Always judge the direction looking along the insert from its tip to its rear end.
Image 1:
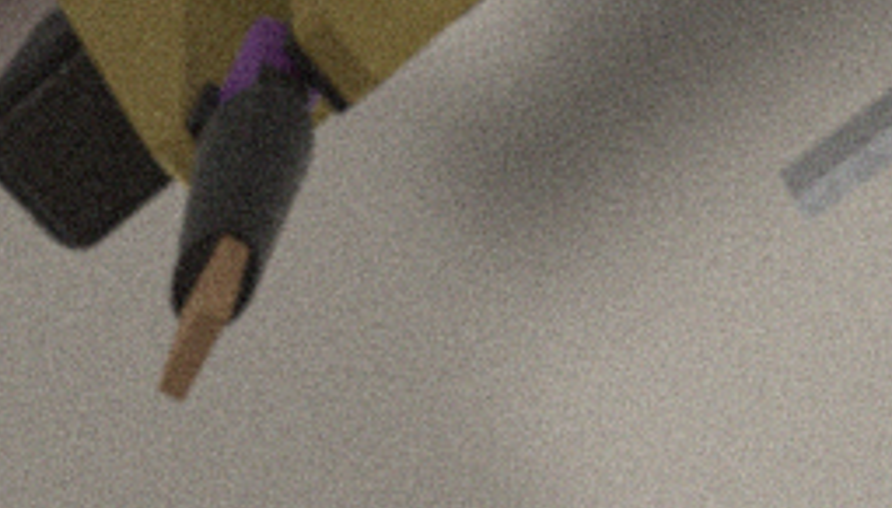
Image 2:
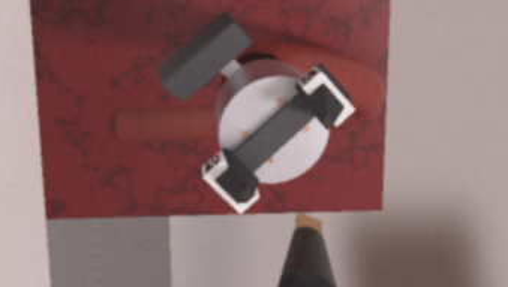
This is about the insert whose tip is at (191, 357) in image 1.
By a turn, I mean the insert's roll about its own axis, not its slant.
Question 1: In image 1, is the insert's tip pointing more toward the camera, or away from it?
Toward

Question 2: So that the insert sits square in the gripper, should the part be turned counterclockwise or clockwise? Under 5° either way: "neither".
Clockwise

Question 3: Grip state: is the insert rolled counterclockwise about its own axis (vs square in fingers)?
Yes
